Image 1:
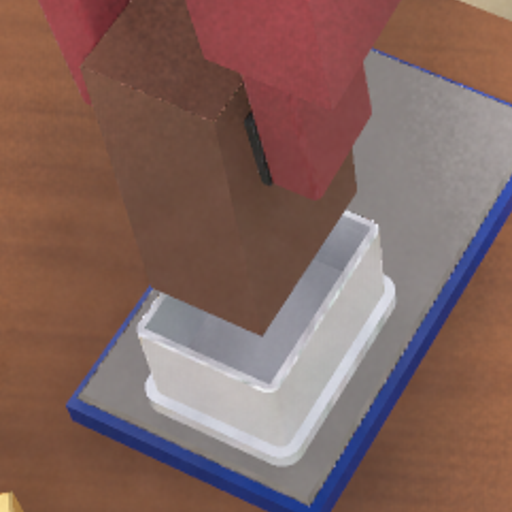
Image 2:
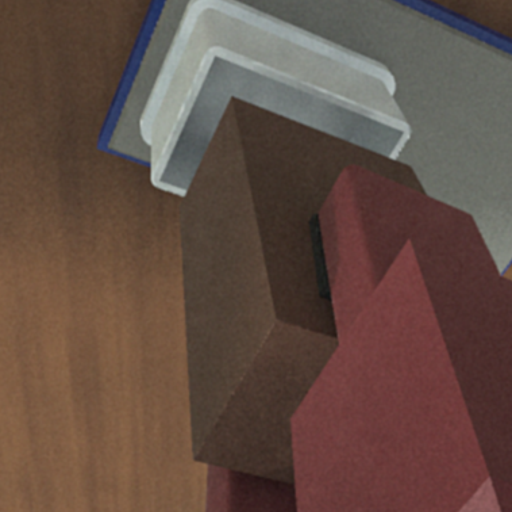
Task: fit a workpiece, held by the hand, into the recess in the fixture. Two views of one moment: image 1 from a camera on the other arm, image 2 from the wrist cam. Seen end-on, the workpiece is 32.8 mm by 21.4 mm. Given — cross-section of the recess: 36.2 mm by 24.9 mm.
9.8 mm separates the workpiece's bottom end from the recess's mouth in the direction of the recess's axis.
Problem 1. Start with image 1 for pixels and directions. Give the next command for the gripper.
It's lined up and straight, so push it straight in.
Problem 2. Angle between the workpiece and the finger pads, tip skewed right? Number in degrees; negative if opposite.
0.2
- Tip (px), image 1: (255, 239)
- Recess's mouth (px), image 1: (259, 276)
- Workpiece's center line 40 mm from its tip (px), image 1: (222, 80)
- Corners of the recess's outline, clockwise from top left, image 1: (250, 175), (371, 227), (269, 384), (144, 328)
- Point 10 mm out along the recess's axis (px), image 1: (252, 243)
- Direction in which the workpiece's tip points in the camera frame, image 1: [-0.01, 0.43, 0.90]
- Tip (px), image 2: (295, 186)
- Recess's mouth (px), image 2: (281, 156)
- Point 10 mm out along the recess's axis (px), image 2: (289, 185)
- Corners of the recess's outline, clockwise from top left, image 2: (215, 55), (404, 132), (337, 242), (159, 181)
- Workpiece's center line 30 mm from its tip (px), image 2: (327, 296)
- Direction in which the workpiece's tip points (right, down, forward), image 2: [-0.10, -0.56, 0.82]
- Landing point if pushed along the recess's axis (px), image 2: (286, 158)
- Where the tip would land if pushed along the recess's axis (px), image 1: (262, 272)
